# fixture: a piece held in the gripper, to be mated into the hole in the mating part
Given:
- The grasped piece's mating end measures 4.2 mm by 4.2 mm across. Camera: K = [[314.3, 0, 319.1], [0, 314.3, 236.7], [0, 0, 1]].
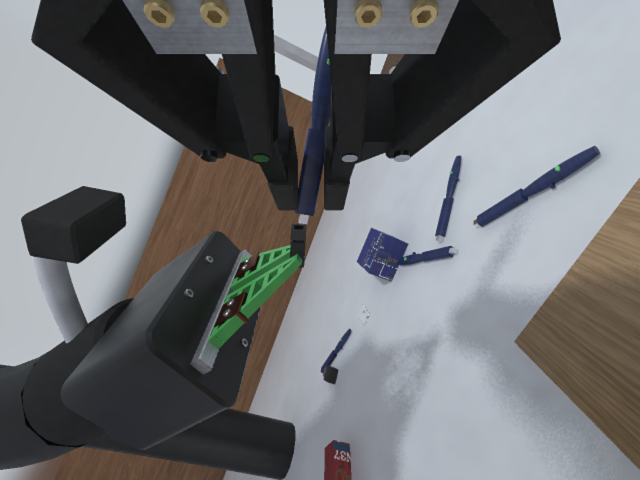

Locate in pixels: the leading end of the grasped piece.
x=302, y=222

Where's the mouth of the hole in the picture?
x=298, y=227

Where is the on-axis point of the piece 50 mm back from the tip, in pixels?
x=321, y=112

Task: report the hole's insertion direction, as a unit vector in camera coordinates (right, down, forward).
[-0.07, 0.89, 0.45]

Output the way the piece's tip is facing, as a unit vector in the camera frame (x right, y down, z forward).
[-0.18, 0.93, 0.31]

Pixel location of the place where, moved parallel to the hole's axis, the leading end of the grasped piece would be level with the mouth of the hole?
x=301, y=238

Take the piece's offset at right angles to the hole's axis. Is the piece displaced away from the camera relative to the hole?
No

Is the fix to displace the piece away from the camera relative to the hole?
Yes

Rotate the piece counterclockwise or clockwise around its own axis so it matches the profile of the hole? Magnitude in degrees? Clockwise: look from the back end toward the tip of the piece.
Hard to tell from this view: somewhere between 28 degrees clockwise and 25 degrees counterclockwise. A closer look or another angle would help.

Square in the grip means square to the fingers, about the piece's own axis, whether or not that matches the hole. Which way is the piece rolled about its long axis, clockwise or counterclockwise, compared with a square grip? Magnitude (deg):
Hard to tell from this view: probably between 3 degrees clockwise and 50 degrees counterclockwise. A closer look or another angle would help.

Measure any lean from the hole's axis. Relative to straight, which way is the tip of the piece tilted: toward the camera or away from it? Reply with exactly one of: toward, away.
toward

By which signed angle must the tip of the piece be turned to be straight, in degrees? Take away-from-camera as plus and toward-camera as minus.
+8°

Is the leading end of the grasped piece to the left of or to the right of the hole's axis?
right

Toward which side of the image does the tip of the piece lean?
Left

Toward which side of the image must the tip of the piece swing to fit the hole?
Right
